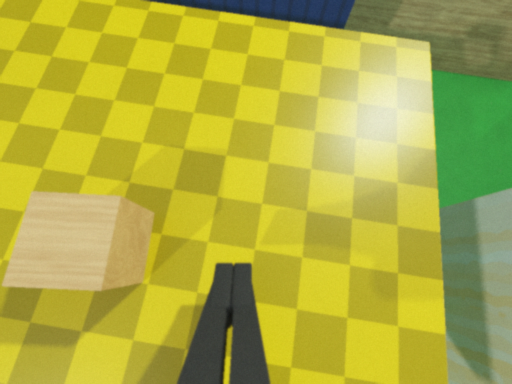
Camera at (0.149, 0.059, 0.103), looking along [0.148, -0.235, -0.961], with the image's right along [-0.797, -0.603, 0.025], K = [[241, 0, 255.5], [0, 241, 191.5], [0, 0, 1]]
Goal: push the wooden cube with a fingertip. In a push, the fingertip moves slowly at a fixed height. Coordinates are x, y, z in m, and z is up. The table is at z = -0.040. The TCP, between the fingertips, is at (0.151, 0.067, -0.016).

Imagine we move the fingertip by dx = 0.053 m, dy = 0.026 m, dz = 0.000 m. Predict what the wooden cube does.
It slides along with almost no turn.
